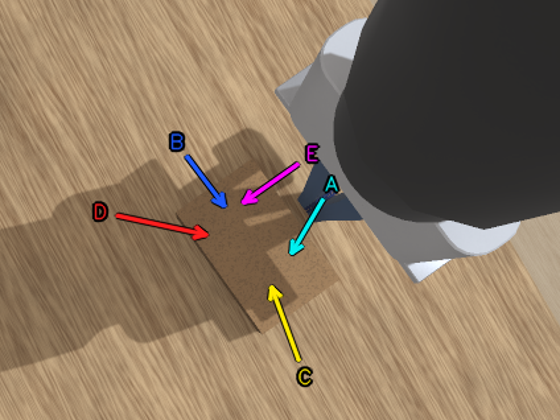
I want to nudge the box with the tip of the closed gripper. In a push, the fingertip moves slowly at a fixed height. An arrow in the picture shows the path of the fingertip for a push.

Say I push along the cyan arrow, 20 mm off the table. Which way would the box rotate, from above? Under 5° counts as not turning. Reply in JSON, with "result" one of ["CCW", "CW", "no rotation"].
{"result": "CW"}
